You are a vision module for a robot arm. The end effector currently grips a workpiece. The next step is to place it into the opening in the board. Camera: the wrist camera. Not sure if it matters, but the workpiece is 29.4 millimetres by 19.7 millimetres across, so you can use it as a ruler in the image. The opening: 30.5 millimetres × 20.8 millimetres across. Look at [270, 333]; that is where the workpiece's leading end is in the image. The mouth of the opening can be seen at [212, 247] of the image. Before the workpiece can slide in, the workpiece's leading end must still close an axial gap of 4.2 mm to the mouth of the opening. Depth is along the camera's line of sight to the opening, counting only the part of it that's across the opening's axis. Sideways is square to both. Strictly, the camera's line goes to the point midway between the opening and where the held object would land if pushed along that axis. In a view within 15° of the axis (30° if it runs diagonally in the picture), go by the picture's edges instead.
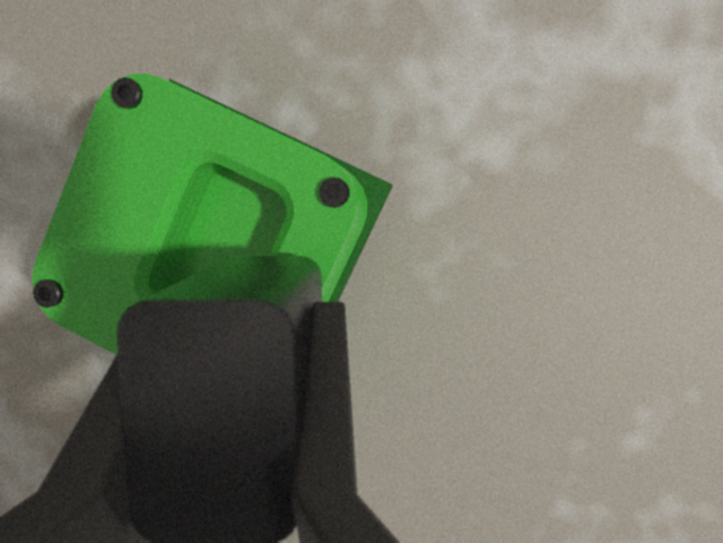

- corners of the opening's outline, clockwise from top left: [195, 153], [291, 199], [228, 339], [136, 293]
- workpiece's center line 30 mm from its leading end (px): [230, 394]
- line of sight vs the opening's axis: 22°
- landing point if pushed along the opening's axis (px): [276, 328]
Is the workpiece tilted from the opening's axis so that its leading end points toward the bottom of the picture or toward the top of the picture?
up
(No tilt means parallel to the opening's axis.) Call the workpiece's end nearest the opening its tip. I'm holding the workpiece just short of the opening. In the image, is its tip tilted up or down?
Up
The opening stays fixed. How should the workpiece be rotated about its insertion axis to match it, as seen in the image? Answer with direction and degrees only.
clockwise 25 degrees
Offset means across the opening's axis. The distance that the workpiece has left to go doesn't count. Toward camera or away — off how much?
6 mm toward the camera.
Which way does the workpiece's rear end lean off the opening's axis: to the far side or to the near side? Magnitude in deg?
near side, 4°
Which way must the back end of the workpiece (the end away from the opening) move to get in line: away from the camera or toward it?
Away from the camera
